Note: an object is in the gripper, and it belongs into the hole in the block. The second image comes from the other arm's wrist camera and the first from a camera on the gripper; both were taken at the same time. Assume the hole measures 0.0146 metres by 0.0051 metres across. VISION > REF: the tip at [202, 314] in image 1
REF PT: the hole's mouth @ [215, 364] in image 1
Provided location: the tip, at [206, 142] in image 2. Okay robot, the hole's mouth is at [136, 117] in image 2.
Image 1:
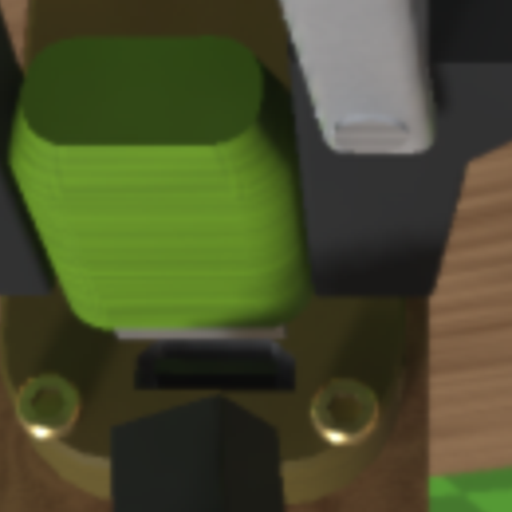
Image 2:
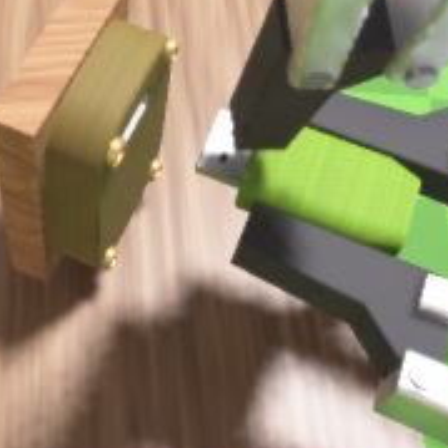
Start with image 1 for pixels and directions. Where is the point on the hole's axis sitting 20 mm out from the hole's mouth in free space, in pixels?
[199, 284]
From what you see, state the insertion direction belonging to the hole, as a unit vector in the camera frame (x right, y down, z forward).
[-0.03, 0.43, 0.90]
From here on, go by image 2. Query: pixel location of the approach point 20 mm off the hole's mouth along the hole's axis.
[230, 154]
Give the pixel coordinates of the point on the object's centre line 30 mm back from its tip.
[357, 199]
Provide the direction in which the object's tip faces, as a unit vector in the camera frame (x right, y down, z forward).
[-0.91, -0.35, 0.23]
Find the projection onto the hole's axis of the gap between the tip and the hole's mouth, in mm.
14.8 mm
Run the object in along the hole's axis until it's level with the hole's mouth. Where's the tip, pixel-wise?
[136, 114]
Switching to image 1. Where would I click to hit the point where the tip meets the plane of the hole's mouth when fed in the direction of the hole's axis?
[214, 371]
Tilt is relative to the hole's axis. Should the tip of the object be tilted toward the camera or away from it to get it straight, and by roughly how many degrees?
Away from the camera, 2°
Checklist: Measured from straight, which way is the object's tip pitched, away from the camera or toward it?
The tip is pitched 2° toward the camera.
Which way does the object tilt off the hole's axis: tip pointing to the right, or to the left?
right
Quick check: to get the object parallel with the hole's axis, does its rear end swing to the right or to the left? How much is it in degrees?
right, 2°
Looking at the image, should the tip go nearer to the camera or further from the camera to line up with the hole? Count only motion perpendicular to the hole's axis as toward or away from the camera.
further
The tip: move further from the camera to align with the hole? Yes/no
yes
